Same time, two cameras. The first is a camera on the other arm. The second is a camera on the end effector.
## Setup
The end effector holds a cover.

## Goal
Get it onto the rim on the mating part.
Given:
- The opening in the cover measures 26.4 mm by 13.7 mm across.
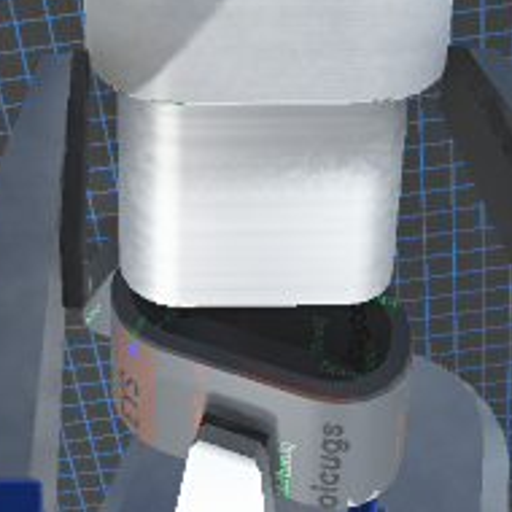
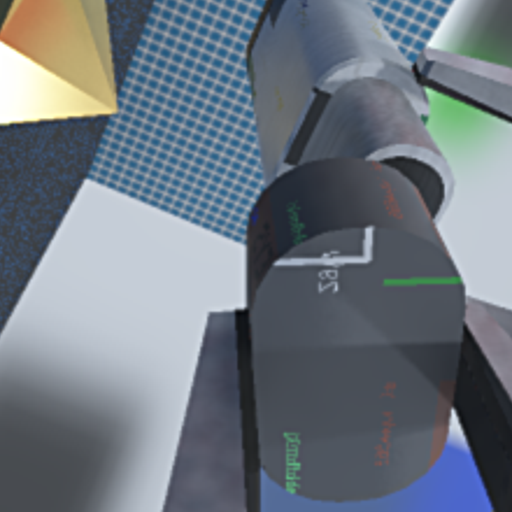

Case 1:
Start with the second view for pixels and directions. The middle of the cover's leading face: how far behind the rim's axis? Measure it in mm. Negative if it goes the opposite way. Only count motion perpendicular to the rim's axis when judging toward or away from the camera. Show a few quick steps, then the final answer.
The second view: leading end at (333, 290), rim at (375, 237)
The first view: leading end at (256, 303), rim at (254, 255)
Let g be the gap along the axis, d the offset away from the second view's camera, and s the offset to the right in the second view
s ≈ -5.9 mm
In the second view it looks 3.7 mm out along the axis: 0.56 g + 0.83 d + 0.05 s = 3.7
In the first view it looks 0.5 mm across the axis (right is positive): 0.86 d - 0.51 s = 0.5
Solving: g = 11.5 mm, d = -2.9 mm
Answer: -2.9

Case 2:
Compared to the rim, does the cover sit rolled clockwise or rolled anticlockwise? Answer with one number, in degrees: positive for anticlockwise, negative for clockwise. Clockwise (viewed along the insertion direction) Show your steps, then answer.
Across its leading end, its midline runs from (245, 293) to (421, 288)
Matched to the rim, that would run from (252, 264) to (411, 316)
So it's rolled about 23° anticlockwise
Answer: +23

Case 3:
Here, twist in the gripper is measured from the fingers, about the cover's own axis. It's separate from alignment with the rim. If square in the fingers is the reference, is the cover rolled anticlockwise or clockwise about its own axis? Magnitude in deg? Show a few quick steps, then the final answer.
Across its leading end, its midline runs from (245, 293) to (421, 288)
Square in the fingers, that would run from (245, 293) to (421, 288)
So it's rolled about 0°
Answer: 0°

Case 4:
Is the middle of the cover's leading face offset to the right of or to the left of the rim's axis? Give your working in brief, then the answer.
Leading end at (333, 290), rim at (375, 237)
Gap along the axis ≈ 11.4 mm
Pushed straight on, it lands at (319, 231)
Its miss has a component of 51.8 px to the left
Scale that way ≈ 8.75 px/mm
Offset = 51.8 / 8.75 = 5.9 mm
Answer: Left

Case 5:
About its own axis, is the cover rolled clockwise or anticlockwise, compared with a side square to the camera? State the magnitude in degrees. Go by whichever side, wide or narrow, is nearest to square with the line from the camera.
14° clockwise

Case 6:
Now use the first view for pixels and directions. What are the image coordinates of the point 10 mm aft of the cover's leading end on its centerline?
(253, 381)

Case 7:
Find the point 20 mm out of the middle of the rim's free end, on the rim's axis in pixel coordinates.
(247, 426)

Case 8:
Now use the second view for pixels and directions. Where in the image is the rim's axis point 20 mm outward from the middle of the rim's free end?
(417, 354)

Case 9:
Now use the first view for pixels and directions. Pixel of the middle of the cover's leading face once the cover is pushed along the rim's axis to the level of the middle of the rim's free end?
(260, 208)

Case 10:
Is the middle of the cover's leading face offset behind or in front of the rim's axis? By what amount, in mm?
6.6 mm behind

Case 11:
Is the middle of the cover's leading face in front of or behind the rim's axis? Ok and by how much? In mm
6.6 mm behind
